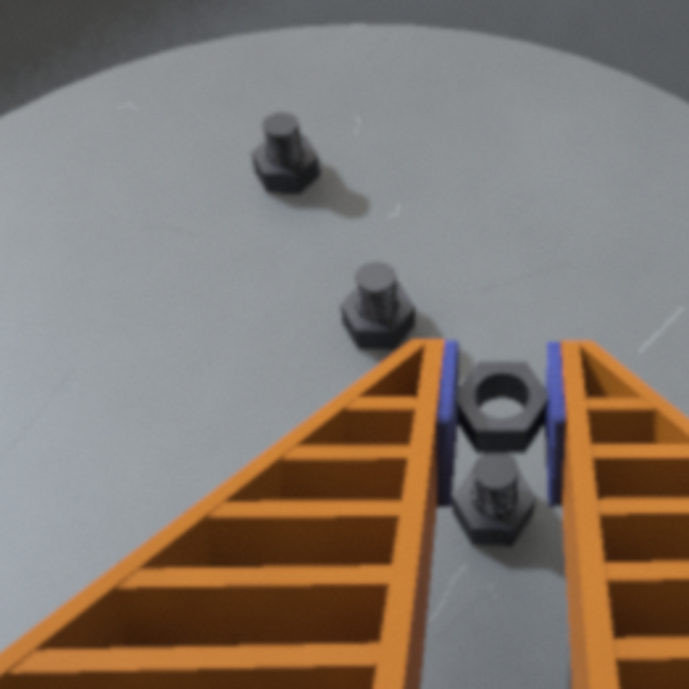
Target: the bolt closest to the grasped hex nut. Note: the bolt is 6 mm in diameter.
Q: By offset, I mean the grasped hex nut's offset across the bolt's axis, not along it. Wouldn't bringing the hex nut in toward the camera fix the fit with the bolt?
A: No
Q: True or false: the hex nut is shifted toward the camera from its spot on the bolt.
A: True
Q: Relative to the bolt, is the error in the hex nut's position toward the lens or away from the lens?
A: Toward the lens
